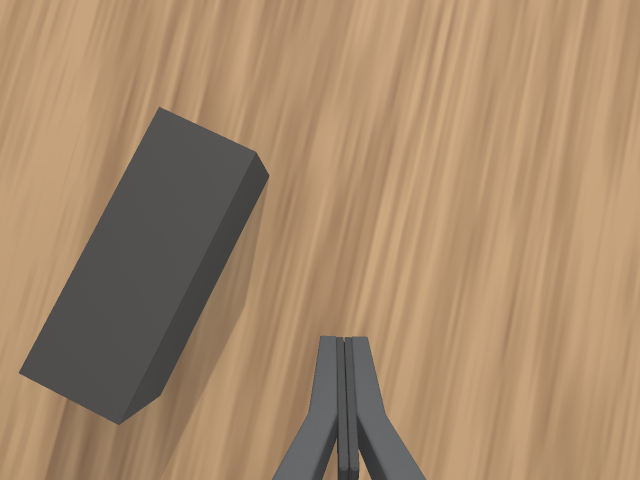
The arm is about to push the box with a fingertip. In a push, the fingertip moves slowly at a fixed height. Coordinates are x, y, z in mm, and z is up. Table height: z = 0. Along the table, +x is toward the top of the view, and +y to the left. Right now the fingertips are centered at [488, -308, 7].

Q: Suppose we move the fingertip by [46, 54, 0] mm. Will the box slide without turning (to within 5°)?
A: No.

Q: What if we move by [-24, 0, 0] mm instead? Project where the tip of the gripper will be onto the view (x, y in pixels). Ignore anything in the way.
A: [343, 444]
